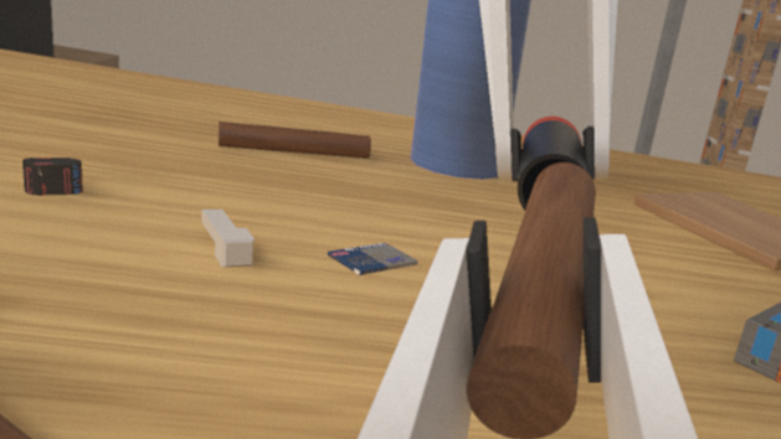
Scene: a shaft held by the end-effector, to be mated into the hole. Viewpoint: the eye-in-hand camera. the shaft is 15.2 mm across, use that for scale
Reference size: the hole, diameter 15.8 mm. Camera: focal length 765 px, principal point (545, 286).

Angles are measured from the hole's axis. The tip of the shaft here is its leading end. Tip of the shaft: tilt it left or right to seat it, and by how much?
Left by 5°
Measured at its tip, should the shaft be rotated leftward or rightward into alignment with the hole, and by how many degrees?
Leftward, 5°
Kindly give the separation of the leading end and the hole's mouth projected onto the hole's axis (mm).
3 mm
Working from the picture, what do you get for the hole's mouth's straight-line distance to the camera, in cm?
19.1 cm
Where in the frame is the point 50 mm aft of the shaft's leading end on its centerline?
(546, 275)
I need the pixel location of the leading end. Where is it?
(564, 193)
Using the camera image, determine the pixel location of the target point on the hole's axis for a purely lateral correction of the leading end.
(554, 193)
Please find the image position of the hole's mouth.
(553, 190)
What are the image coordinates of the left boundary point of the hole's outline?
(522, 192)
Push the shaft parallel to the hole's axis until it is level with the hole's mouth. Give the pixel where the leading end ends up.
(564, 189)
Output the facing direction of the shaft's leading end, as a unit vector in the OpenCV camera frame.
[0.09, -0.41, 0.91]
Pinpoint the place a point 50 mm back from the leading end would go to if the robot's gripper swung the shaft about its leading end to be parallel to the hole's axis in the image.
(571, 268)
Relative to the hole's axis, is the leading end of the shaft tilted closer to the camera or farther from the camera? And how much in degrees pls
closer, 1°
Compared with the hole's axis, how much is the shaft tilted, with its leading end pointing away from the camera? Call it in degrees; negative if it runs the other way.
-1
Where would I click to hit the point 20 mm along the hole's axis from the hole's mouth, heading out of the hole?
(555, 214)
